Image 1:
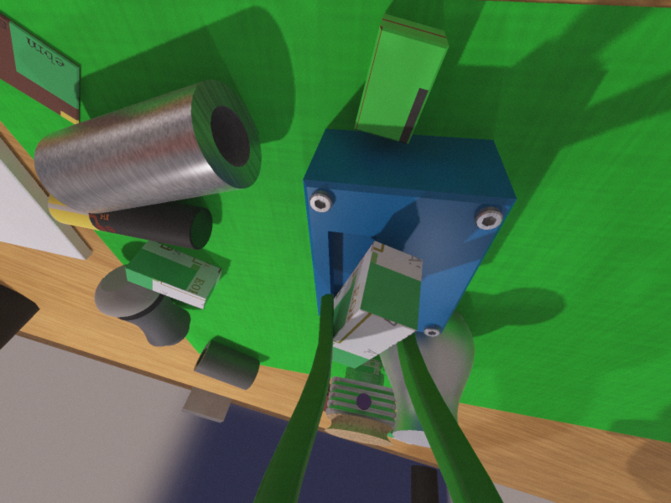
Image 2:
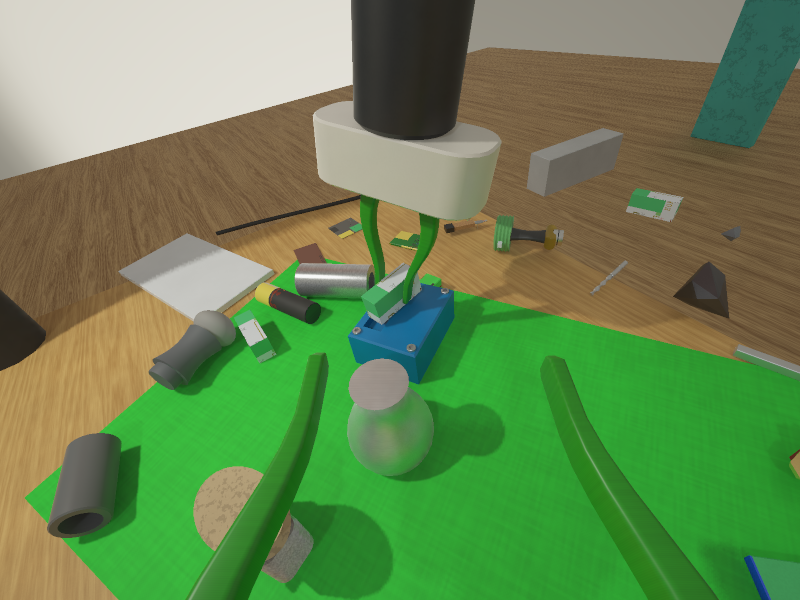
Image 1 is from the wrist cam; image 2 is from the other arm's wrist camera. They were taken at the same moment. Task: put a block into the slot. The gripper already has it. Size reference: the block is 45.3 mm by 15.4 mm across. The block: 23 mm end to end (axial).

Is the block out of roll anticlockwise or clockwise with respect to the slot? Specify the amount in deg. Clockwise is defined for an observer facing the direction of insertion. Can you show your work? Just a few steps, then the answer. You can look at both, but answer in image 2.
Across its leading end, its midline runs from [375, 320] to [415, 286]
Matched to the slot, that would run from [382, 323] to [407, 284]
So it's rolled about 19° clockwise
=> 19° clockwise
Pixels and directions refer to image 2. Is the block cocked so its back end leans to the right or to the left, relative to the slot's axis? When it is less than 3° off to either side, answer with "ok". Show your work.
Leading end at [395, 303]
20 mm back along its center line: [390, 284]
If it were straight, that would be at [392, 284]
The difference has a component of 2.6 px to the left
At about 1.31 px/mm, that's 2.6 / 1.31 = 2.0 mm
Its back end leans asin(2.0 / 20) = 6° that way, so its leading end points to the right
=> left
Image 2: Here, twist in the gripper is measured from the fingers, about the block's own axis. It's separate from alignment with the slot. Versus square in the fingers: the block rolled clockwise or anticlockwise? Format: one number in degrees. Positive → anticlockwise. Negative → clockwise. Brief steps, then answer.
Across its leading end, its midline runs from [375, 320] to [415, 286]
Square in the fingers, that would run from [381, 323] to [408, 284]
So it's rolled about 17° clockwise
=> -17
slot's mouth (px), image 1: [350, 277]
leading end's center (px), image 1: [369, 284]
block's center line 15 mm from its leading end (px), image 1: [361, 322]
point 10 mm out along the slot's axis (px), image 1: [346, 299]
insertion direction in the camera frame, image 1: [0.18, -0.73, 0.66]
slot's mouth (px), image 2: [385, 309]
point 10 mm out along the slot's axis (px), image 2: [384, 300]
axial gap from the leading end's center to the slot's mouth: 5.3 mm
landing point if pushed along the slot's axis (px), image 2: [396, 308]
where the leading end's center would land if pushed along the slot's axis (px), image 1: [371, 272]
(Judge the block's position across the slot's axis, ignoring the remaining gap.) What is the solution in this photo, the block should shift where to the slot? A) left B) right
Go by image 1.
A
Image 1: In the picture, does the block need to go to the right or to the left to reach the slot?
It needs to go to the left.
